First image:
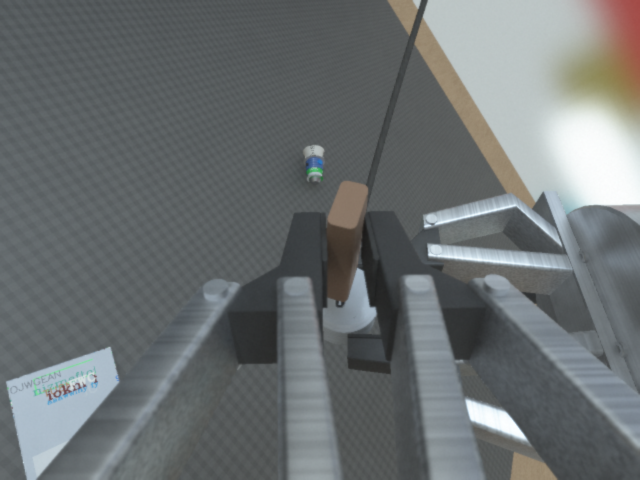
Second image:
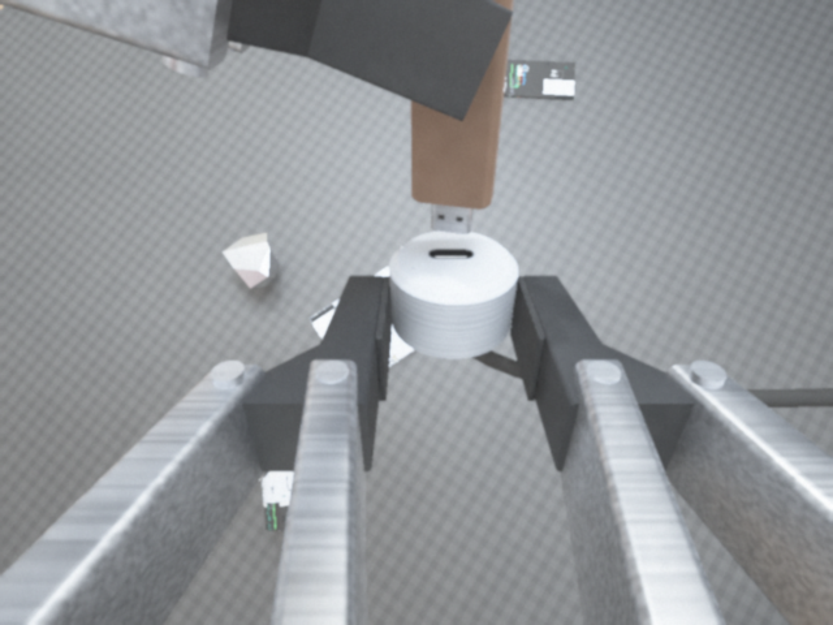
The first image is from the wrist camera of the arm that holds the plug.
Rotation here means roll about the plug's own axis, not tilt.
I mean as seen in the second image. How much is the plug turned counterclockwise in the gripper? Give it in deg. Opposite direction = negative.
-19

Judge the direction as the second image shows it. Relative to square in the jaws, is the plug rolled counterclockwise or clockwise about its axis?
clockwise

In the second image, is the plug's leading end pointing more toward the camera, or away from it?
away

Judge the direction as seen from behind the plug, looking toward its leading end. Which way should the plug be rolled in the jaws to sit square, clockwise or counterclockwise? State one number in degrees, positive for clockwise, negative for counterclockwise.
-19
